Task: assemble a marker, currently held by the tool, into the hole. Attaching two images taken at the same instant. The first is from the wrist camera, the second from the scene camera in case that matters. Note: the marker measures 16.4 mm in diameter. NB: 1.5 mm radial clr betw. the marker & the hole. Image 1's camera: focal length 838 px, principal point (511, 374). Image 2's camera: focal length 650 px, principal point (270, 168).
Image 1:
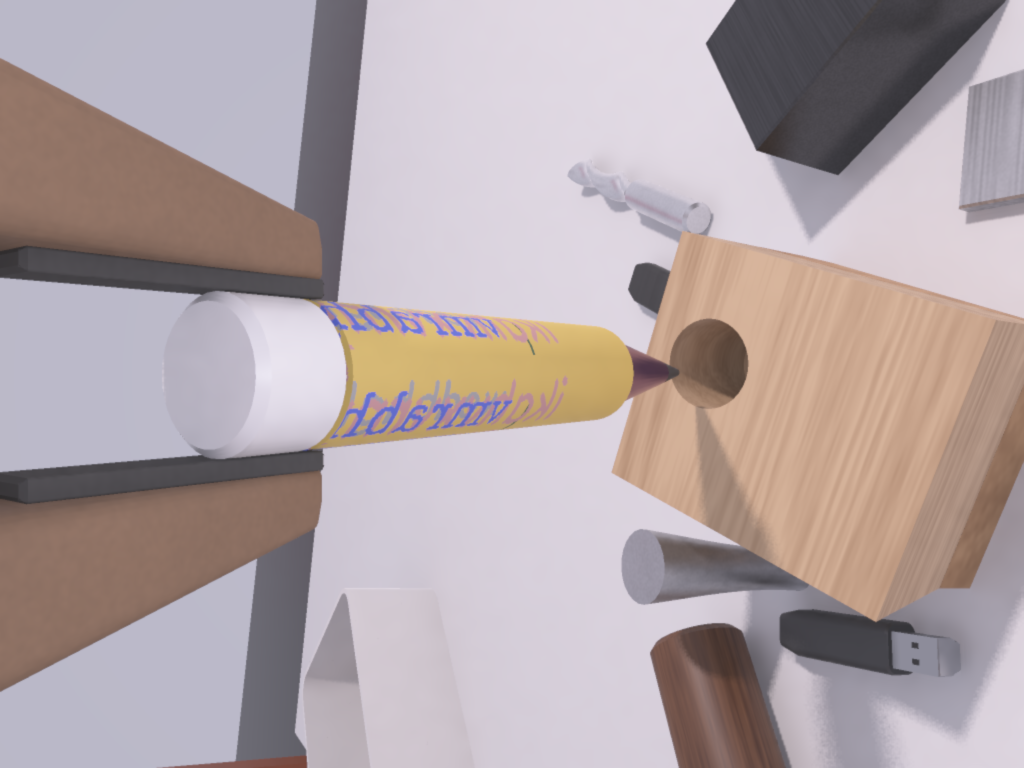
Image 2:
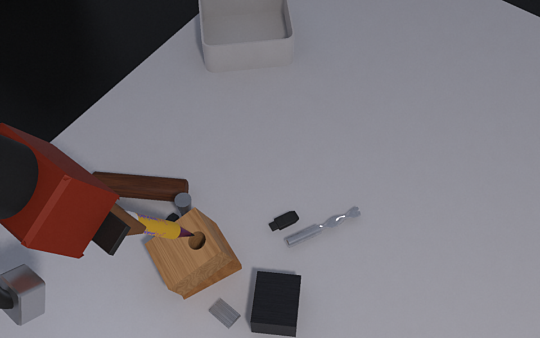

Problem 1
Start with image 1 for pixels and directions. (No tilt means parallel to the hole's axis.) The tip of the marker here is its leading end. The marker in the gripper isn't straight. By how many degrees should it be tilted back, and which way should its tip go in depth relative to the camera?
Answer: 11°, tip toward the camera
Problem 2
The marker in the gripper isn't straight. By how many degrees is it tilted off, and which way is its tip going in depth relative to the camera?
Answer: 11°, tip away from the camera
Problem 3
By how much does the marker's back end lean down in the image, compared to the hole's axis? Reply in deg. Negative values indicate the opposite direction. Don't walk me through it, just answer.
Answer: 0
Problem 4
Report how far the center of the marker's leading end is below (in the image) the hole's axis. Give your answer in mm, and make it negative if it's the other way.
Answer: 1.9
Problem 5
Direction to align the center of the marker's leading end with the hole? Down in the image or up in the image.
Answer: up
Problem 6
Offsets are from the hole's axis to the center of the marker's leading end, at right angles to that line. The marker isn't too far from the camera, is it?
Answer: Yes, it is.
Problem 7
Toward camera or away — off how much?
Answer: 2.6 mm away from the camera.
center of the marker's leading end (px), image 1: (675, 372)
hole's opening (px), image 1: (707, 363)
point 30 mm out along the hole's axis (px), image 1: (622, 362)
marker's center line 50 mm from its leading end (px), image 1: (554, 373)
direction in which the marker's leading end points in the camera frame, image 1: [0.56, 0.00, 0.83]
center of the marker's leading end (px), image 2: (193, 235)
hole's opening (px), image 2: (196, 240)
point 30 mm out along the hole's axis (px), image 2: (184, 232)
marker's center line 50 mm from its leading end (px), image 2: (166, 229)
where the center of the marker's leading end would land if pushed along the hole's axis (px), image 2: (197, 237)
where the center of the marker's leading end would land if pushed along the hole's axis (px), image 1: (697, 372)
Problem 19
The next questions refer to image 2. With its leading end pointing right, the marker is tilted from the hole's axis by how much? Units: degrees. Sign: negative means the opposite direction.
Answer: 7
